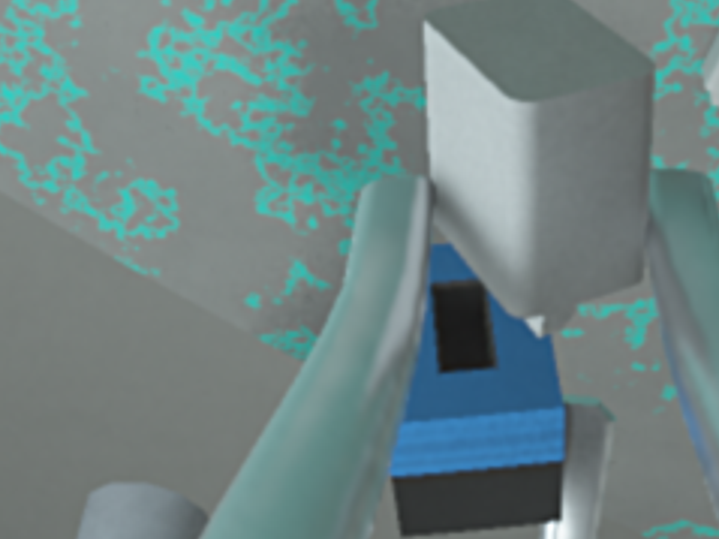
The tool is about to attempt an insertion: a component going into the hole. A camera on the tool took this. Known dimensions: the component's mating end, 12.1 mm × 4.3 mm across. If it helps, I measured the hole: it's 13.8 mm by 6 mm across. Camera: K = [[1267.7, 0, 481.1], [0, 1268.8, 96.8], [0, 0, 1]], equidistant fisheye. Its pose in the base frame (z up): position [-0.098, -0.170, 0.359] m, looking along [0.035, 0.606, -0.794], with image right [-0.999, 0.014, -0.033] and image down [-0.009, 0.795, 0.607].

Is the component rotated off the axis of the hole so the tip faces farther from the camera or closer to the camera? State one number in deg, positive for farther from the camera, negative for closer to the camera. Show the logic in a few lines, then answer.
If it were straight, the component would be seen about 42° from end-on
It's seen about 52° from end-on
Its rear end leans 52 - 42 = 10° farther from the camera, so its tip points closer to the camera
Answer: -10
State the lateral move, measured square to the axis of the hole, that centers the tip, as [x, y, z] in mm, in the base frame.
[8.6, 0.1, -8.6]
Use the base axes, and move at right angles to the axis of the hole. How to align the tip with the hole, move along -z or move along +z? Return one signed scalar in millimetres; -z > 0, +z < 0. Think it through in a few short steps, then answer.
Move right ≈ -8.1 mm, along [-1.00, -0.02, -0.06]
Move farther from the camera ≈ 9.1 mm, along [0.06, -0.01, -1.00]
z: -8.1 × -0.06 + 9.1 × -1.0 = -8.6 mm
Answer: 8.6
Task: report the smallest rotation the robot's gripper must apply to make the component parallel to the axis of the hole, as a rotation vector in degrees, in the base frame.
[-10, 0, 1]
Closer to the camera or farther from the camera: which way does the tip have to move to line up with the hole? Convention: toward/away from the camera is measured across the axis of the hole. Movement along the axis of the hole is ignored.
farther
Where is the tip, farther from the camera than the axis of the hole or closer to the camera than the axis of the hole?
closer
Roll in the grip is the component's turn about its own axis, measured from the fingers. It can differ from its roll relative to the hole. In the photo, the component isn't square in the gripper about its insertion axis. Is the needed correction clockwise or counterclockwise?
Clockwise
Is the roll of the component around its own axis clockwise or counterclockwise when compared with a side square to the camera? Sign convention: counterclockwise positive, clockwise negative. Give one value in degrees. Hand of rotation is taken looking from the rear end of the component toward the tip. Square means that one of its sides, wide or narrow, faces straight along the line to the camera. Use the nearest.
28
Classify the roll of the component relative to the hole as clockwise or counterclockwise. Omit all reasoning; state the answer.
counterclockwise
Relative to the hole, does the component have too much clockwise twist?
No.
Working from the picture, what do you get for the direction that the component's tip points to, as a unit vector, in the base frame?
[-0.01, 0.99, 0.16]
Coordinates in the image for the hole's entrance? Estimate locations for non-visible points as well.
[463, 324]
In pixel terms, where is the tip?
[534, 313]
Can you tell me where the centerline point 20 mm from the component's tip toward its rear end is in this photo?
[535, 155]
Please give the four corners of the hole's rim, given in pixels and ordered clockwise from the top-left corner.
[434, 285], [482, 280], [493, 365], [442, 370]
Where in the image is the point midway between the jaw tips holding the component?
[536, 187]
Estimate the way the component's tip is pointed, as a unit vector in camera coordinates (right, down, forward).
[0.02, 0.88, 0.47]
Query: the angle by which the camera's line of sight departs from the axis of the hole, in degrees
42
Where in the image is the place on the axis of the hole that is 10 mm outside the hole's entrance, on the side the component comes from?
[459, 266]
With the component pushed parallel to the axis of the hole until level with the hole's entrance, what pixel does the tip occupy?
[534, 379]
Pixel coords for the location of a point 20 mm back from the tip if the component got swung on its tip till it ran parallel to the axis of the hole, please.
[532, 175]
